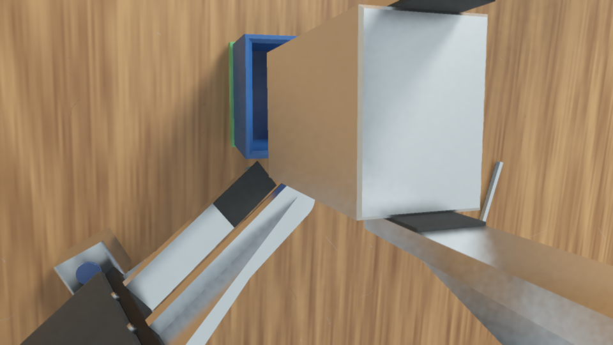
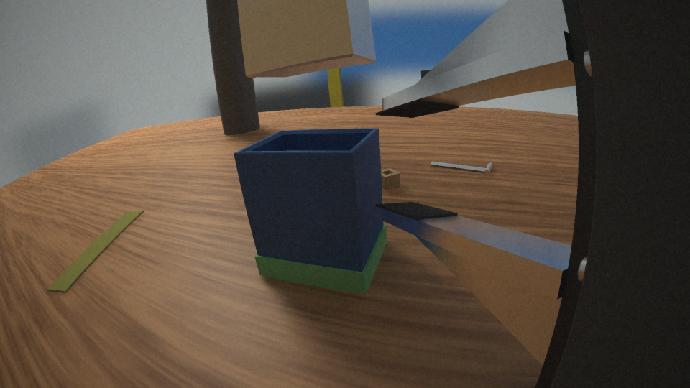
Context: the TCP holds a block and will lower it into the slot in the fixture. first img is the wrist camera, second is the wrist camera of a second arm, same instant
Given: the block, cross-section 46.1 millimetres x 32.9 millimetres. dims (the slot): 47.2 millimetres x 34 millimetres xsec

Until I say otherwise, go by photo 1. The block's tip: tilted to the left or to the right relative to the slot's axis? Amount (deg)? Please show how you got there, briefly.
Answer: Tip at (308, 115)
50 mm back along its center line: (365, 115)
If it were straight, that would be at (351, 126)
The difference has a component of 13.1 px to the right
At about 3.29 px/mm, that's 13.1 / 3.29 = 4.0 mm
Its tail end leans asin(4.0 / 50) = 5° that way, so its tip points to the left
Answer: 5 degrees left
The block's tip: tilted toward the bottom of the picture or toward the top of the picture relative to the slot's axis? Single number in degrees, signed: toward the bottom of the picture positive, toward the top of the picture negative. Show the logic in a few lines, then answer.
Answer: Tip at (308, 115)
50 mm back along its center line: (365, 115)
If it were straight, that would be at (351, 126)
The difference has a component of 10.7 px toward the top of the picture
At about 3.5 px/mm, that's 10.7 / 3.5 = 3.1 mm
Its tail end leans asin(3.1 / 50) = 4° that way, so its tip points toward the bottom of the picture
Answer: 4
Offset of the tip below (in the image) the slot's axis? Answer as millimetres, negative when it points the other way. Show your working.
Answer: Tip at (308, 115), slot at (290, 98)
Gap along the axis ≈ 31.0 mm
Pushed straight in, it lands at (291, 111)
Its miss has a component of 13.2 px toward the bottom of the picture
Scale that way ≈ 2.25 px/mm
Offset = 13.2 / 2.25 = 5.9 mm
Answer: 5.9
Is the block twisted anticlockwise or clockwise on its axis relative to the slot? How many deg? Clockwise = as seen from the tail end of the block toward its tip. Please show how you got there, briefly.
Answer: Across its tip, its midline runs from (308, 57) to (308, 172)
Matched to the slot, that would run from (308, 57) to (308, 172)
So it's rolled about 0°
Answer: 0 degrees
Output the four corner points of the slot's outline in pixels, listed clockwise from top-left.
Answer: (252, 42), (328, 45), (326, 149), (253, 151)
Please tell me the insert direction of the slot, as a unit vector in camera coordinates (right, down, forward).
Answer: [-0.24, -0.18, 0.95]
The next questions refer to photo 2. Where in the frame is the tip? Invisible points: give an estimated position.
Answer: (313, 68)
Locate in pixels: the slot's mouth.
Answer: (308, 138)
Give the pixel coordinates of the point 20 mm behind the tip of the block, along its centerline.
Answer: (307, 23)
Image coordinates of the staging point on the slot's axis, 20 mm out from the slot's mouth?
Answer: (303, 94)
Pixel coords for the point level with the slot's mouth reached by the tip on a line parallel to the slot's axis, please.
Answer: (321, 138)
